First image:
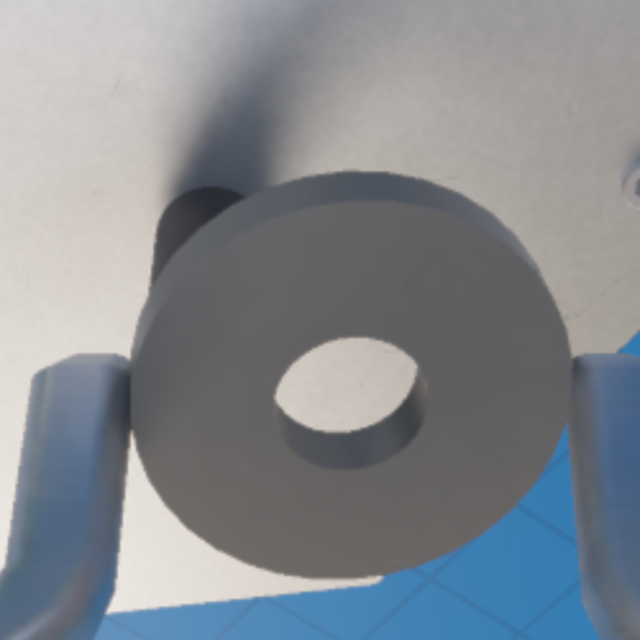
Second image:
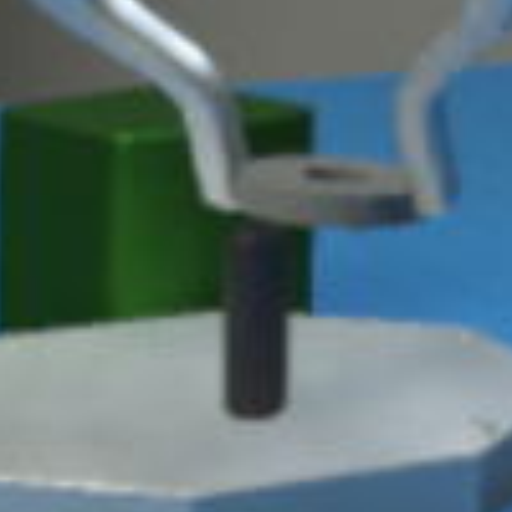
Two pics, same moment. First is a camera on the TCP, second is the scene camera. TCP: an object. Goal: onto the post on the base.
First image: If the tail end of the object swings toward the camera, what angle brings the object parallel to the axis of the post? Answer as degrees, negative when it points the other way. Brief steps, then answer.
Leading end at (342, 369)
10 mm back along its center line: (359, 441)
If it were straight, that would be at (348, 446)
The difference has a component of 4.5 px toward the camera
At about 11.75 px/mm, that's 4.5 / 11.75 = 0.4 mm
Its tail end leans asin(0.4 / 10) = 2° that way, so its leading end points away from the camera
Answer: -2

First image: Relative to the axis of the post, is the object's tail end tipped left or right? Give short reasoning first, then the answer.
Leading end at (342, 369)
10 mm back along its center line: (359, 441)
If it were straight, that would be at (348, 446)
The difference has a component of 10.8 px right
At about 14.45 px/mm, that's 10.8 / 14.45 = 0.7 mm
Its tail end leans asin(0.7 / 10) = 4° that way, so its leading end points left
Answer: right

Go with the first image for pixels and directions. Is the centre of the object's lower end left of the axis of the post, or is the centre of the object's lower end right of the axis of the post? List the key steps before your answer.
Leading end at (342, 369), post at (201, 406)
Gap along the axis ≈ 3.1 mm
Pushed straight on, it lands at (340, 347)
Its miss has a component of 139.3 px right
Scale that way ≈ 12.89 px/mm
Offset = 139.3 / 12.89 = 10.8 mm
Answer: right

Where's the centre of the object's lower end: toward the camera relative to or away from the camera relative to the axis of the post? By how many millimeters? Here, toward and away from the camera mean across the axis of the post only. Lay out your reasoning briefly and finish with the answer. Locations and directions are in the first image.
The first image: leading end at (342, 369), post at (201, 406)
The second image: leading end at (332, 208), post at (258, 228)
Let g be the gap along the axis, d the offset away from the first image's camera, and s the offset to the right in the first image
s ≈ 10.8 mm
In the first image it looks -3.4 mm out along the axis: 0.56 g + 0.83 d - 0.07 s = -3.4
In the second image it looks 2.8 mm out along the axis: 0.98 g - 0.16 d - 0.1 s = 2.8
Solving: g = 3.1 mm, d = -5.3 mm
Answer: 5.3 mm toward
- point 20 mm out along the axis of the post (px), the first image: (192, 568)
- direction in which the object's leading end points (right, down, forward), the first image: [-0.03, -0.57, 0.82]
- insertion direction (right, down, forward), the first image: [0.04, -0.60, 0.80]
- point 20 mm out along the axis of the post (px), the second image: (260, 103)
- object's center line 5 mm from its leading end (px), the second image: (335, 177)
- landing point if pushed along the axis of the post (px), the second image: (332, 227)

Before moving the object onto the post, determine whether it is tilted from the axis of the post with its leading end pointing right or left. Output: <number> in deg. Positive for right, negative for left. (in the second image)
-5

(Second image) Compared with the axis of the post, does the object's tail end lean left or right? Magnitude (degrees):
5 deg right

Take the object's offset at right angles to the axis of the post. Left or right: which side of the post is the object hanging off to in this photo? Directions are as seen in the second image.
right

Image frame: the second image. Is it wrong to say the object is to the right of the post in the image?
No
